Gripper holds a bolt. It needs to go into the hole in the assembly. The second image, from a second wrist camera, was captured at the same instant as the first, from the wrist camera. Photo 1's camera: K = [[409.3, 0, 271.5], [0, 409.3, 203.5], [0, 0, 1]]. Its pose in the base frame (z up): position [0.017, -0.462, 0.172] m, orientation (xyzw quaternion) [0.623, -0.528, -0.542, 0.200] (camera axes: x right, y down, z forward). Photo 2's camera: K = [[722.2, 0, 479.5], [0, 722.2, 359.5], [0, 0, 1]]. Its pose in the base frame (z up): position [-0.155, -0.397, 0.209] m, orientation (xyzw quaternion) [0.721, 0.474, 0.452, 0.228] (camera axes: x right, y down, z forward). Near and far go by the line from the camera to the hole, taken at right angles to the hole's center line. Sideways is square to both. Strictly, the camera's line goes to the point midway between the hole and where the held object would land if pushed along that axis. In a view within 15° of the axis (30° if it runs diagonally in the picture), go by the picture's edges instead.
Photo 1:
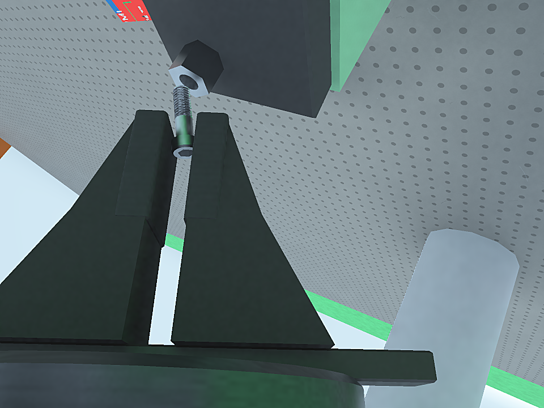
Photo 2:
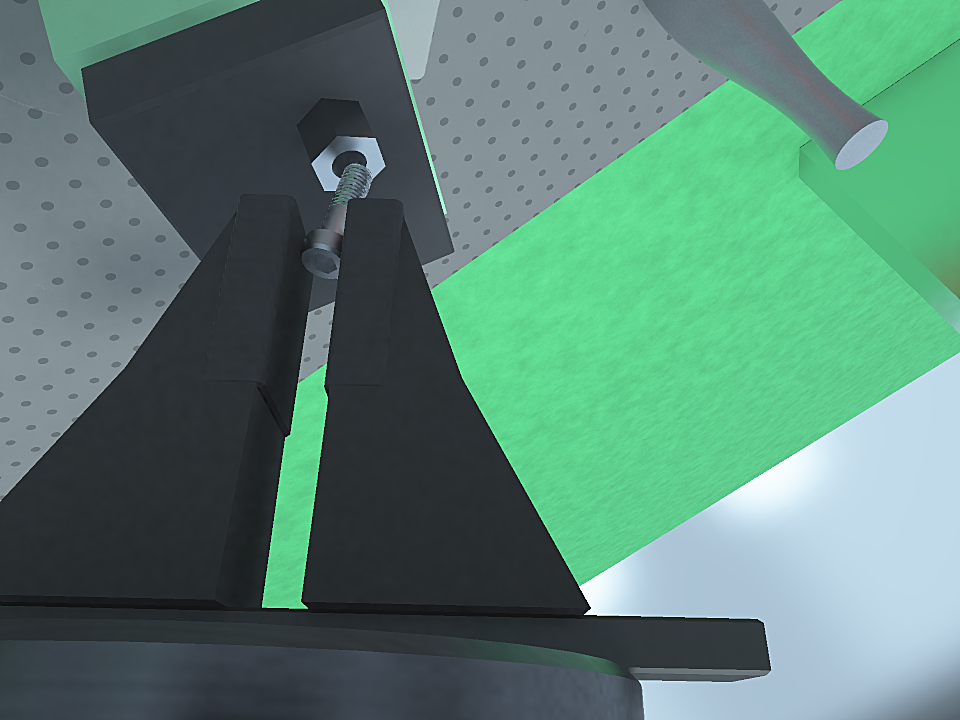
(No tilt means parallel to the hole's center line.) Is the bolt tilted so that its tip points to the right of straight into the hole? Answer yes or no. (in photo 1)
no

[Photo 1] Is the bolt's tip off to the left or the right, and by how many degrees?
The left, 28°

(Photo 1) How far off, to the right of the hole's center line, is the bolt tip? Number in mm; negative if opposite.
-0.5

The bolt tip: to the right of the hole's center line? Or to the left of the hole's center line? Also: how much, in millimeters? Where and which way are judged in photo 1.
left, 0.5 mm

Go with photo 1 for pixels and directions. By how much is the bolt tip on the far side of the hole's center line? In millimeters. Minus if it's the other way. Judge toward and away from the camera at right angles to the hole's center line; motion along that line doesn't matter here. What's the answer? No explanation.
0.7

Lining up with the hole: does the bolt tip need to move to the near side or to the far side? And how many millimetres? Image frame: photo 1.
near side, 0.7 mm

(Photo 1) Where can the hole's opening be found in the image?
(188, 82)

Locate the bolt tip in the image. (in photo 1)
(181, 90)

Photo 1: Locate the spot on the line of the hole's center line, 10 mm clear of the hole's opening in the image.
(172, 108)

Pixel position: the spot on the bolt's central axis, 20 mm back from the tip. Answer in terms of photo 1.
(186, 152)

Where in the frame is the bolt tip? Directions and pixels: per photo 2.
(358, 174)

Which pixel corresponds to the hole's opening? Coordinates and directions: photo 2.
(349, 165)

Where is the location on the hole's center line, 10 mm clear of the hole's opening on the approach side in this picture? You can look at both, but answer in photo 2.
(366, 205)

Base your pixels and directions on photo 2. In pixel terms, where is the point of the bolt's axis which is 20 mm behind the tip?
(323, 262)

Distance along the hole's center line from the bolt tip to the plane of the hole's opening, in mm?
3.1 mm

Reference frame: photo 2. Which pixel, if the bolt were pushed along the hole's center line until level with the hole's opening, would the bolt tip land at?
(353, 162)

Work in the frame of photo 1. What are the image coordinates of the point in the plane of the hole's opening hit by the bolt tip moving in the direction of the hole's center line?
(186, 82)

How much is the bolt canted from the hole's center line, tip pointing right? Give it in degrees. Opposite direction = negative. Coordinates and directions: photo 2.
30

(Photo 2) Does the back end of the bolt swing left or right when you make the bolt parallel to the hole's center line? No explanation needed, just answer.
right
